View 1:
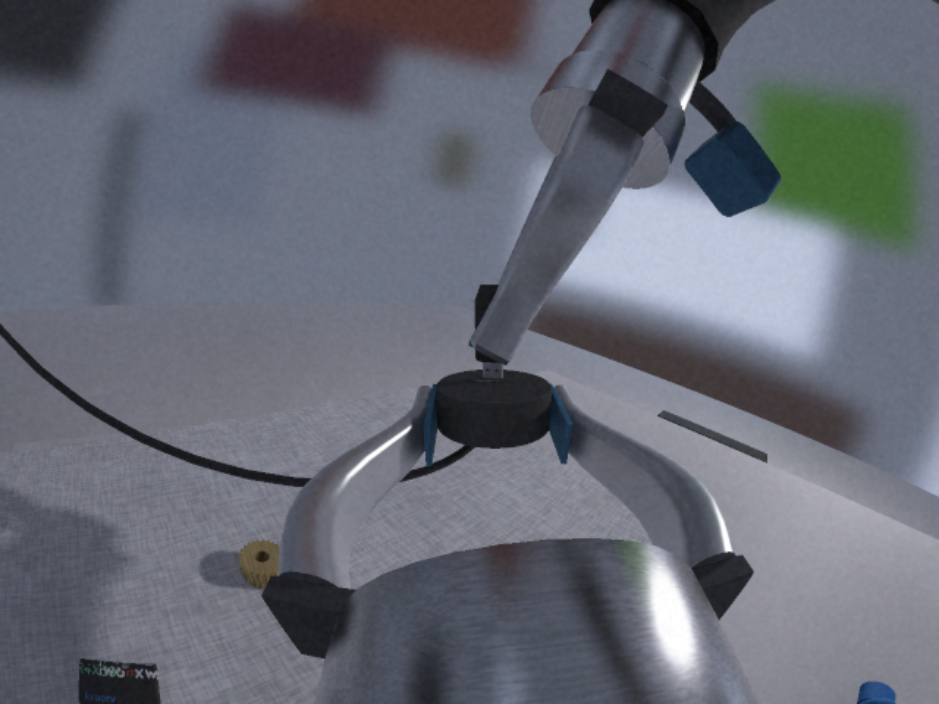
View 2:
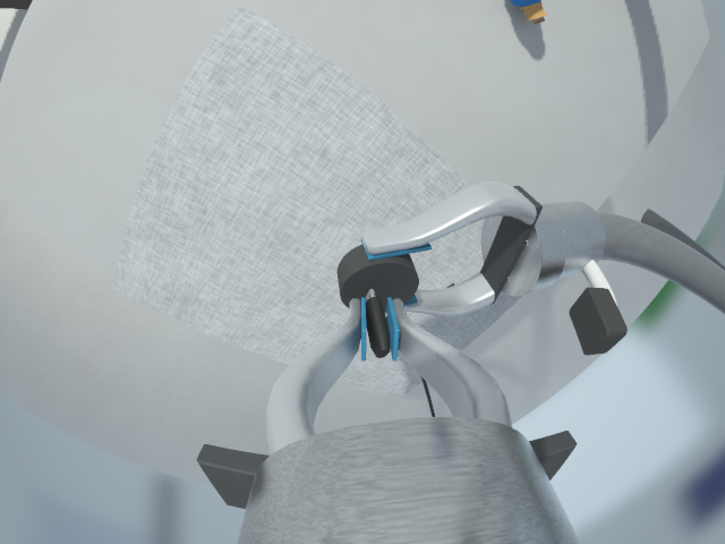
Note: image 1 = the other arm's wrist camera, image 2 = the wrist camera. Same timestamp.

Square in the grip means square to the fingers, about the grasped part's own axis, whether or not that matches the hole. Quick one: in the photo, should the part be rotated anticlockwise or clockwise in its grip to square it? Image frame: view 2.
It should be rotated anticlockwise in its grip.
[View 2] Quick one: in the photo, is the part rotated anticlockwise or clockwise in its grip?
It's rotated clockwise in its grip.
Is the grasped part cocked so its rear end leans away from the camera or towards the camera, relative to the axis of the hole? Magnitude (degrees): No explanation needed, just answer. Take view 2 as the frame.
Away, 1°
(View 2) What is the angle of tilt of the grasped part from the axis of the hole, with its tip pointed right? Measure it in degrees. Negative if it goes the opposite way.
0
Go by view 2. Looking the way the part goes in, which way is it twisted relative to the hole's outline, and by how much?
Clockwise, 18°
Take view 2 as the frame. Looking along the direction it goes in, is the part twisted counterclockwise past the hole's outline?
No.
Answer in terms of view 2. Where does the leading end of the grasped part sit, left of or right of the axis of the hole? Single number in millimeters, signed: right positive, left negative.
-1
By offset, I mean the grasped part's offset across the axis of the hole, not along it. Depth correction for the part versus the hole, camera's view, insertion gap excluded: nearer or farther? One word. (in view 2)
farther
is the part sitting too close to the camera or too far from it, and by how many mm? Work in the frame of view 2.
too close to the camera, 3 mm
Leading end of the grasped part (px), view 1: (492, 377)
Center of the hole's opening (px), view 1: (486, 380)
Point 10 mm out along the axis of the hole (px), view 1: (486, 355)
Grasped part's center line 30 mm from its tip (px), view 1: (492, 300)
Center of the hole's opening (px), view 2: (372, 295)
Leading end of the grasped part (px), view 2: (369, 293)
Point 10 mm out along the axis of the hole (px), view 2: (375, 310)
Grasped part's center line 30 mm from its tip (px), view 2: (380, 342)
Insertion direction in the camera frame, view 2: [-0.15, -0.72, 0.67]
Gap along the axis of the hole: 1 mm
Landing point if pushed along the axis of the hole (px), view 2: (369, 292)
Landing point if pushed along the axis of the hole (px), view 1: (492, 379)
